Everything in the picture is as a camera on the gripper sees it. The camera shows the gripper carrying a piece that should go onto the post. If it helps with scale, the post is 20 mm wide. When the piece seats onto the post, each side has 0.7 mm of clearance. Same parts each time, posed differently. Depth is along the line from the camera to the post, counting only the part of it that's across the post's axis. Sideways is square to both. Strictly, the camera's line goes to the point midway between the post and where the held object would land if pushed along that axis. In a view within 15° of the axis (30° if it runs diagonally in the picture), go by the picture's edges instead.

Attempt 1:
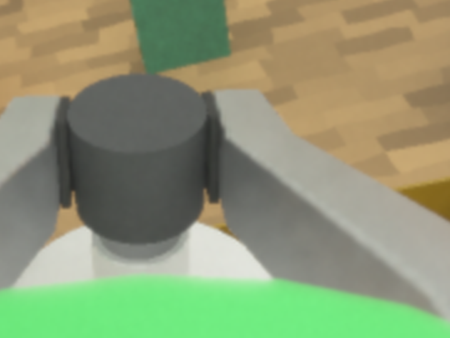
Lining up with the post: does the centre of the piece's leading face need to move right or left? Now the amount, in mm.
0.2 mm left

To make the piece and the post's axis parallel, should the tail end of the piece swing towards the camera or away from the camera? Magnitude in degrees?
0°

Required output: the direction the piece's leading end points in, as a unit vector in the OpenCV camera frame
[0.02, 0.80, 0.59]

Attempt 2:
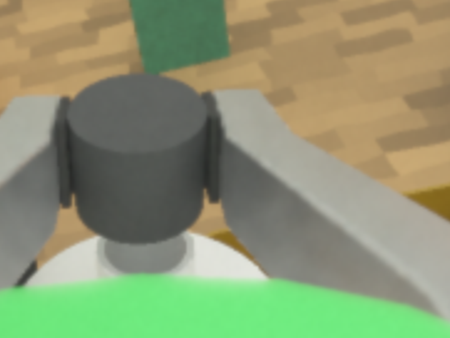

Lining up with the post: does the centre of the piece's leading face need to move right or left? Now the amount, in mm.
0.8 mm right

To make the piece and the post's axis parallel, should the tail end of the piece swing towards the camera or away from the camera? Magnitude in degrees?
0°

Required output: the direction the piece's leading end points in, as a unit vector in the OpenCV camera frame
[0.01, 0.80, 0.59]

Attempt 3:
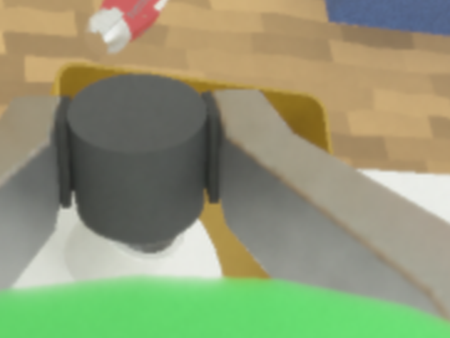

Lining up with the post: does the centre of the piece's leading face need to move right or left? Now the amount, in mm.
2.2 mm right

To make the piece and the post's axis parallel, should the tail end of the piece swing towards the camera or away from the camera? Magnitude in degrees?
3° towards

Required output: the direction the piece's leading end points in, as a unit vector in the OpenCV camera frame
[0.02, 0.80, 0.59]

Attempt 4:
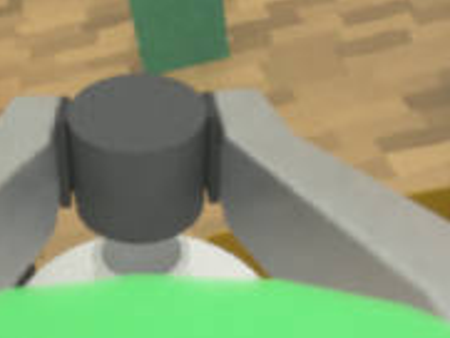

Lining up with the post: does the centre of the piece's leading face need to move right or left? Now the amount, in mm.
0.0 mm

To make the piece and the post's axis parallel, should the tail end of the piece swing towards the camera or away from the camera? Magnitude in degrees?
0°

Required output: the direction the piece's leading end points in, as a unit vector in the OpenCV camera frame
[0.02, 0.80, 0.59]
